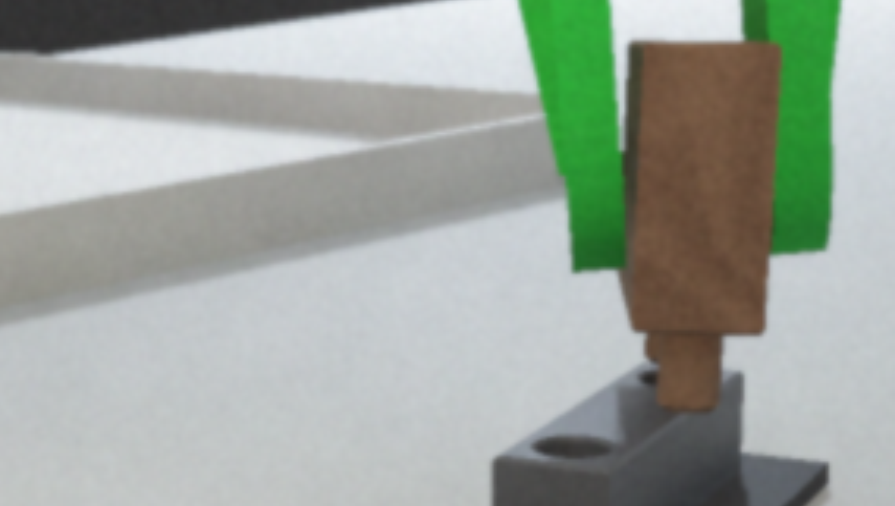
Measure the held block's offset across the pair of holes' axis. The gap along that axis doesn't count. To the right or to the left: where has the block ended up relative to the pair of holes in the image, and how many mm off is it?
To the right, 4.3 mm
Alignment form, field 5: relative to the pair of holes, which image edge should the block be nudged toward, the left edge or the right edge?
Left edge
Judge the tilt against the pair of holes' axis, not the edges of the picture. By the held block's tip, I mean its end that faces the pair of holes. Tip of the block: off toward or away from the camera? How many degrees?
Toward, 5°
